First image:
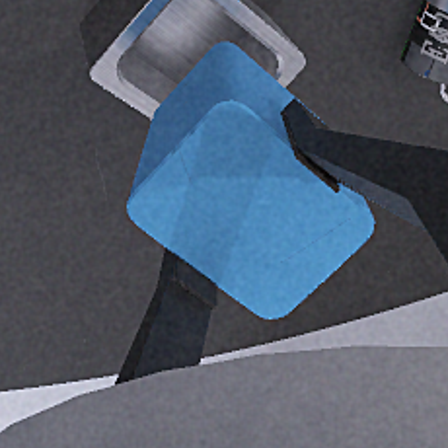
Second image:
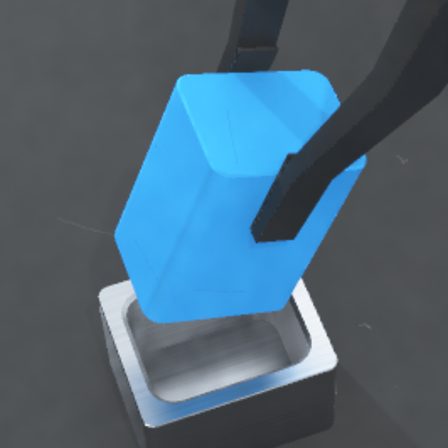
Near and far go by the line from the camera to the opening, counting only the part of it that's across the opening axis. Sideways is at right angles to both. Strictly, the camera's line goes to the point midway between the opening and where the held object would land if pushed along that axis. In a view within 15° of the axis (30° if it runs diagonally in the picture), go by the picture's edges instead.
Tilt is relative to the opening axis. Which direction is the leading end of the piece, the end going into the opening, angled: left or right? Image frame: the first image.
right
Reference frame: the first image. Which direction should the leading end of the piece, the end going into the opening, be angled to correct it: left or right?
left
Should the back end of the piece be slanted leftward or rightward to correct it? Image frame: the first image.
It should be slanted rightward.
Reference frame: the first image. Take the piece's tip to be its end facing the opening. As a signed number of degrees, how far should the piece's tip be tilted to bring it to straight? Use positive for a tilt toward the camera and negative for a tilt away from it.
+20°
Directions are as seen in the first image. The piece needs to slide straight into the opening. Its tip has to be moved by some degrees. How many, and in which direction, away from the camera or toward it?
20 degrees, toward the camera.
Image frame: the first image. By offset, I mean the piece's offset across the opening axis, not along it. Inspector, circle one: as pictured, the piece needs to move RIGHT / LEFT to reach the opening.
Left
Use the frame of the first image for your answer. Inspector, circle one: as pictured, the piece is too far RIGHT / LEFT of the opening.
Right
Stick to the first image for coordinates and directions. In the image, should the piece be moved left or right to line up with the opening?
Left
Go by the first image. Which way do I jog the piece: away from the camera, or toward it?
toward
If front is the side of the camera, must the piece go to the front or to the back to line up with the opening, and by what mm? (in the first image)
To the front, 3.5 mm.
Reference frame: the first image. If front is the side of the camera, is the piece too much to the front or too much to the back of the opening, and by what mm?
Too much to the back, 3.5 mm.
